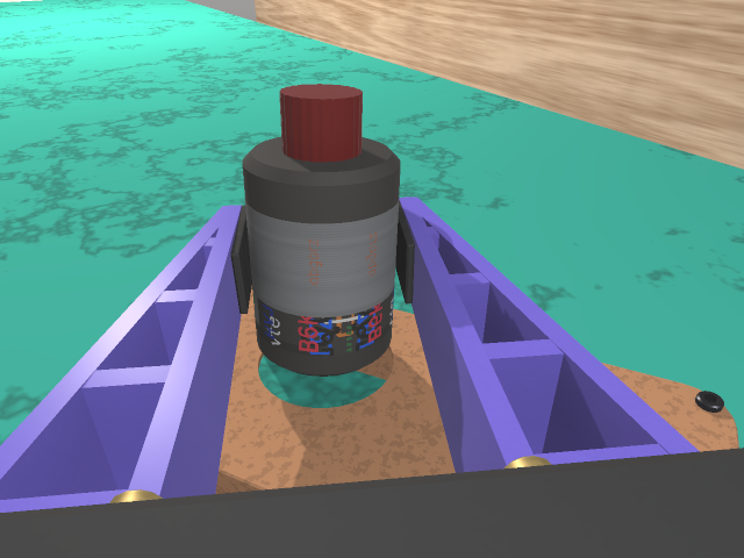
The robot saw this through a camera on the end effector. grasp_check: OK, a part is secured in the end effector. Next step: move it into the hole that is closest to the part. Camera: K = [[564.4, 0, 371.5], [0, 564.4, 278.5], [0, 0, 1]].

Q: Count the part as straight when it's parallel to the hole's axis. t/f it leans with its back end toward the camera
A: false

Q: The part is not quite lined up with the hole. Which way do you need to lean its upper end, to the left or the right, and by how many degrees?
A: To the left, 2°

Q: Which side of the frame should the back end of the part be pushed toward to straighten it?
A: Left

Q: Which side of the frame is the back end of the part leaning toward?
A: Right
